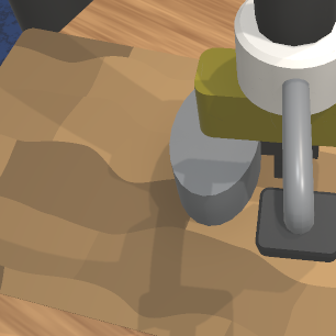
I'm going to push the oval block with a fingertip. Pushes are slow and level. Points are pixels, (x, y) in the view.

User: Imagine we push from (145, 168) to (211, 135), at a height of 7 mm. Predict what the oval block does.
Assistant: It slides, and turns clockwise by about 25° (seen from above).
